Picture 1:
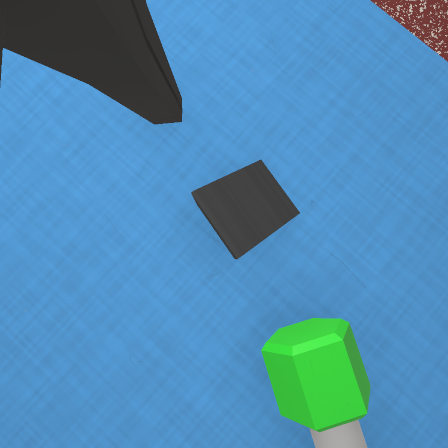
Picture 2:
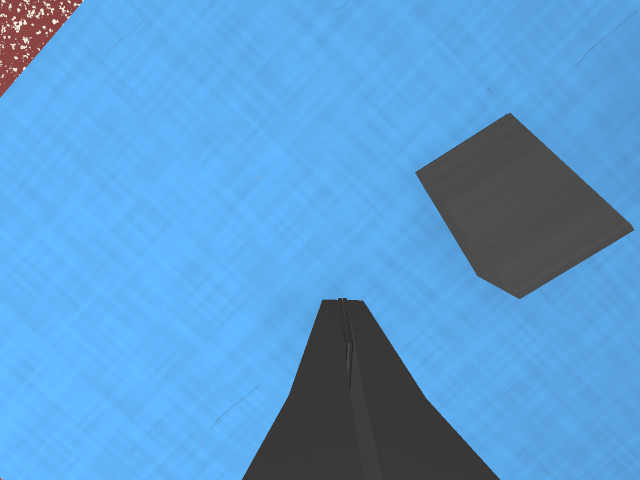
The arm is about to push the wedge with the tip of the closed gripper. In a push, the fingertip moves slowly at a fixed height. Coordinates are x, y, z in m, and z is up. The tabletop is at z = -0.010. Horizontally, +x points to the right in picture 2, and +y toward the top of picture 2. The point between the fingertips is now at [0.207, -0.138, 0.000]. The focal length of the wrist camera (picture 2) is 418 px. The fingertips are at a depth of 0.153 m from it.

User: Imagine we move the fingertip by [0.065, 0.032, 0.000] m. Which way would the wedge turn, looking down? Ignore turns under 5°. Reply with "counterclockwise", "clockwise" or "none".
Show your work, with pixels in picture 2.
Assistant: The push goes from [341, 318] to [524, 230].
In picture 2, it goes mostly right.
The center of mass is at [514, 213].
The push's line passes below the center of mass.
Pushing right, below the center of mass, turns it counterclockwise.
Answer: counterclockwise

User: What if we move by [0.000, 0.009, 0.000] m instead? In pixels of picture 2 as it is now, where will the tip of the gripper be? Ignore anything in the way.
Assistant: [341, 295]
